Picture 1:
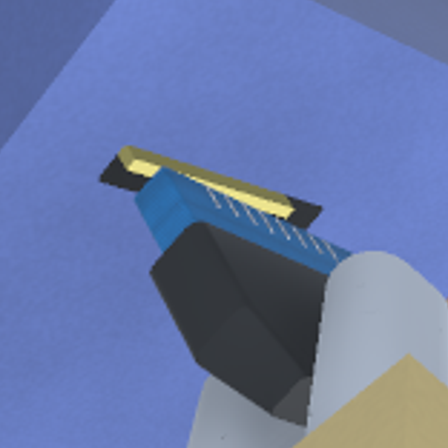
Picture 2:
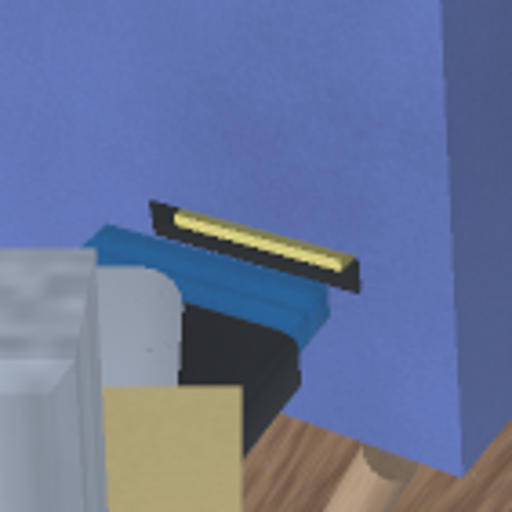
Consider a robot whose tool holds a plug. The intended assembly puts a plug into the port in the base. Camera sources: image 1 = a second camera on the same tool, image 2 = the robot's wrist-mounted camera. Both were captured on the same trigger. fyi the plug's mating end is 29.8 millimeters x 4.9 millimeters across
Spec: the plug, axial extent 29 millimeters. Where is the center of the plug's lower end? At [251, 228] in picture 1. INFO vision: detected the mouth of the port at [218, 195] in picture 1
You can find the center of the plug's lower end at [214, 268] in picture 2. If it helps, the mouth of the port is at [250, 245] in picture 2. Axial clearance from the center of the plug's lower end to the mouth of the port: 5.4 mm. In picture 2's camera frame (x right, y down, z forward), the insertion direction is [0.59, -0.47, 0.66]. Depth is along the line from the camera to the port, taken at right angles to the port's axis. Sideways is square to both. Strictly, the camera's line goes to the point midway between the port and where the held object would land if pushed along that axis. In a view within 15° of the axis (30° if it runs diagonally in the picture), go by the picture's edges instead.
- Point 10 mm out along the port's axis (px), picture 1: [259, 259]
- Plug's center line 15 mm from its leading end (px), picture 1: [309, 323]
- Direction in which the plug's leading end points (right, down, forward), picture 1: [-0.46, -0.61, 0.65]
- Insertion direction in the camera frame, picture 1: [-0.50, -0.66, 0.57]
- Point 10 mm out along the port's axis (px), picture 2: [198, 288]
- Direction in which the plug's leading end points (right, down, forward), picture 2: [0.50, -0.52, 0.69]
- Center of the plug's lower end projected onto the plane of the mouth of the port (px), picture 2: [242, 246]
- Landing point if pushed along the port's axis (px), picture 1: [229, 194]

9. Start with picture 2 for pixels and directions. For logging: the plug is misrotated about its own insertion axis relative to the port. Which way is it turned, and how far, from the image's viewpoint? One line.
clockwise 3.7 degrees

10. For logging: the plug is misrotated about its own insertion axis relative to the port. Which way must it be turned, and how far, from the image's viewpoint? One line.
counterclockwise 3.7 degrees

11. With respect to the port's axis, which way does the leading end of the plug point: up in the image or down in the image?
Up

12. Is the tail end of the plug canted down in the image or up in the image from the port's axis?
Down

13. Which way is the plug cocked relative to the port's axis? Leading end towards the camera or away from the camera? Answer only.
Away

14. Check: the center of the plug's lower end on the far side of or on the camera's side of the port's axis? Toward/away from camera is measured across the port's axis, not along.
Far side

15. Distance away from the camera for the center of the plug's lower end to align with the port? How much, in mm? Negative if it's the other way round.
-1.2

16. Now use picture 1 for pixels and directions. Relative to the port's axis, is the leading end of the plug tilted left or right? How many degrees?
Right, 0.9 degrees

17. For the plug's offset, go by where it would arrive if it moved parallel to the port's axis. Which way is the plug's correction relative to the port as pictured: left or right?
Left

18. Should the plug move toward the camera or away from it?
toward
